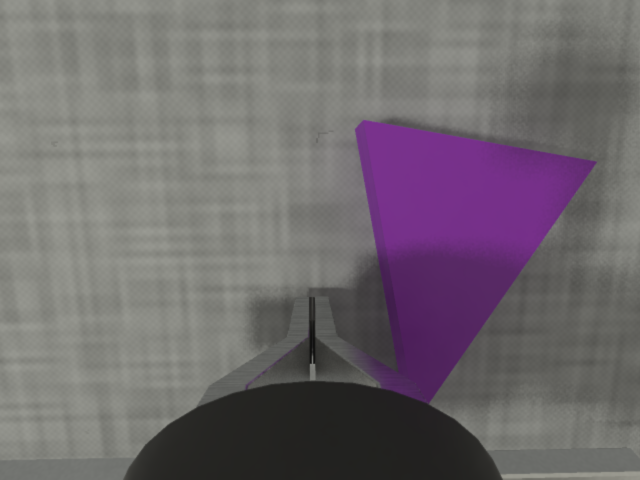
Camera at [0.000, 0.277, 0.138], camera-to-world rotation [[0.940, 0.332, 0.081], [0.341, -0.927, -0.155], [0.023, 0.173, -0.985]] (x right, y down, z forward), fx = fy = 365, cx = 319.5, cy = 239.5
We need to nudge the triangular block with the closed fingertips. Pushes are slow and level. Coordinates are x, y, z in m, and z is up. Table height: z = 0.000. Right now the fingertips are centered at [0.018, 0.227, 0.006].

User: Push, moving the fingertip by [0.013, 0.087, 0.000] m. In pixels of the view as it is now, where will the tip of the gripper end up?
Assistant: [431, 106]

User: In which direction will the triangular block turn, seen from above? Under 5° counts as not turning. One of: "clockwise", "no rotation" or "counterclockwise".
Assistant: clockwise
